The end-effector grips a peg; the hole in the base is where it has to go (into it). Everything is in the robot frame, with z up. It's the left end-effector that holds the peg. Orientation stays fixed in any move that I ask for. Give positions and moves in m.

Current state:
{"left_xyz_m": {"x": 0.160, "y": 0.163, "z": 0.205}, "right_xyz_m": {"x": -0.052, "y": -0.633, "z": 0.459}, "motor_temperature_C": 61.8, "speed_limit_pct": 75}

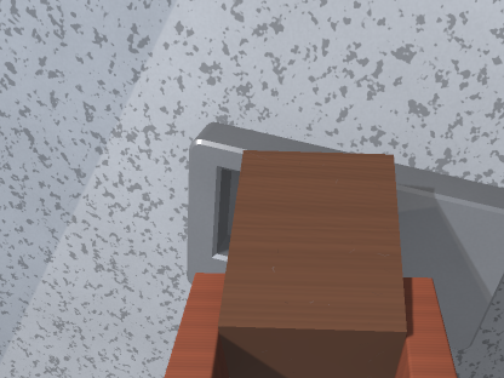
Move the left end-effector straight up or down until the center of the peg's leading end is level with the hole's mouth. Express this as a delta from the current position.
{"x": 0.000, "y": 0.000, "z": -0.009}
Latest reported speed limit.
75%
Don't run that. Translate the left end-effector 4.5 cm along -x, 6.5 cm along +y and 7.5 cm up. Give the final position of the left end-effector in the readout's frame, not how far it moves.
{"x": 0.115, "y": 0.228, "z": 0.280}
